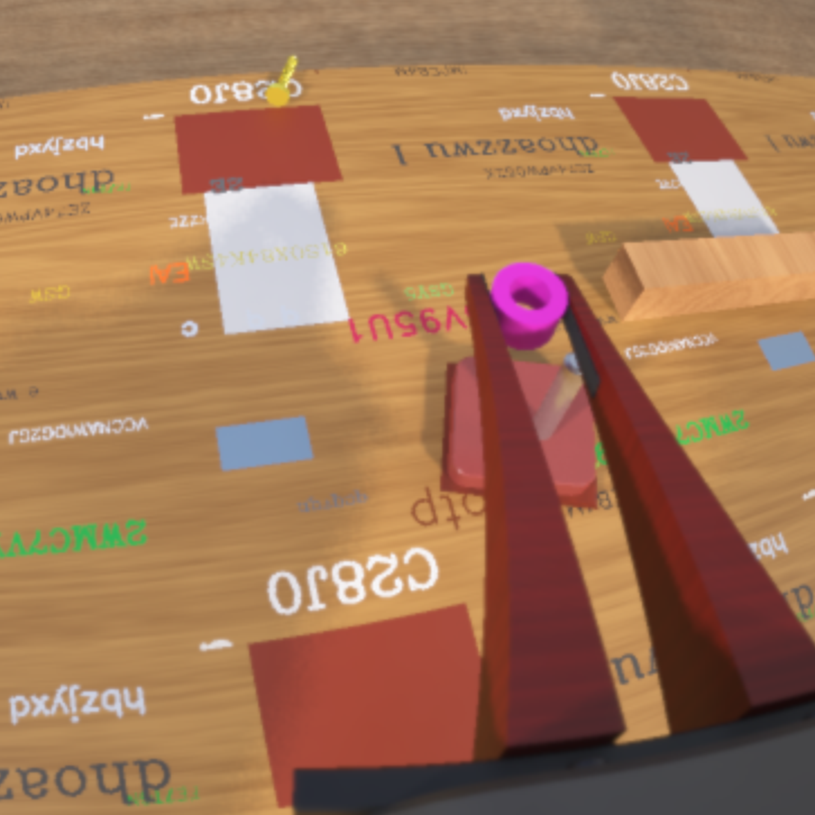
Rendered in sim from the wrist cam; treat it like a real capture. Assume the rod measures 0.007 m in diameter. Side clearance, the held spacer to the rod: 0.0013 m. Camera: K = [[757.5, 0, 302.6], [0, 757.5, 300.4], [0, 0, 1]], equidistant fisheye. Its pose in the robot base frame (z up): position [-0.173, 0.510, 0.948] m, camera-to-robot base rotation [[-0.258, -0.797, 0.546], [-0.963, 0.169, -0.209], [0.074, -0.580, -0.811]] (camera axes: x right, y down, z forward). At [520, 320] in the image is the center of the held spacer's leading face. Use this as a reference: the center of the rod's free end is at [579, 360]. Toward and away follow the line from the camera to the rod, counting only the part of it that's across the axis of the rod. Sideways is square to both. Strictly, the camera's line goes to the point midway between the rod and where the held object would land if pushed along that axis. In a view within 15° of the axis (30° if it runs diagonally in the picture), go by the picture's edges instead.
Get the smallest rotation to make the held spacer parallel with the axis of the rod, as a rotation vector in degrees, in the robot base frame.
[0, 0, 0]

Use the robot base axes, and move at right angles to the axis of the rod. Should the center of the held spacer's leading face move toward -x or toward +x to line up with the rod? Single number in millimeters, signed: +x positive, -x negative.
-10.1

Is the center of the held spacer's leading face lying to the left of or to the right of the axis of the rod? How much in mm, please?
17.0 mm left

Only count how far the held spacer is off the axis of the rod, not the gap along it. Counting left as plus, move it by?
-17.0 mm

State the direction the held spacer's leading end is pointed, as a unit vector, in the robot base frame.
[-0.04, -0.08, -1.00]
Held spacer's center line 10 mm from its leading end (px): [529, 294]
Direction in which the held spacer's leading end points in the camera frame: [0.01, 0.59, 0.80]
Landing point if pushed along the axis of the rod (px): [512, 340]
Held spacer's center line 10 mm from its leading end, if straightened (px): [529, 294]
